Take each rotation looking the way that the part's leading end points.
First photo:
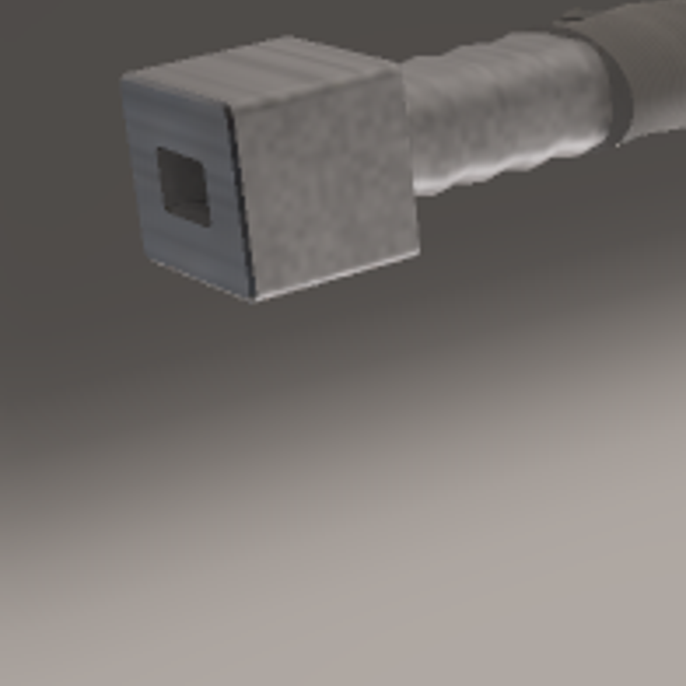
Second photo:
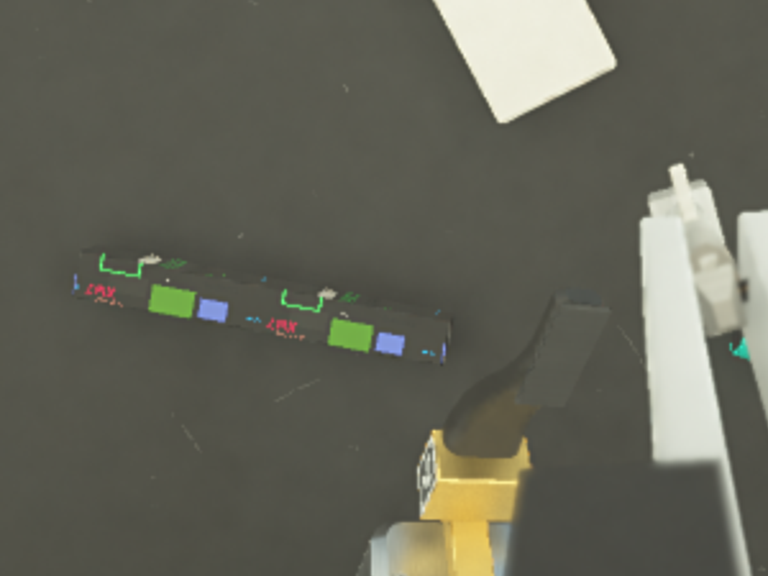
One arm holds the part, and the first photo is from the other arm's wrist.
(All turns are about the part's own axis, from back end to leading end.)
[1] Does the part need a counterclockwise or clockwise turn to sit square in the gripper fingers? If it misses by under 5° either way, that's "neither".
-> Clockwise
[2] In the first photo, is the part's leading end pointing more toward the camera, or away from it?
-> Toward
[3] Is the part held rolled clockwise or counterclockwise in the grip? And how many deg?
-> 13° counterclockwise
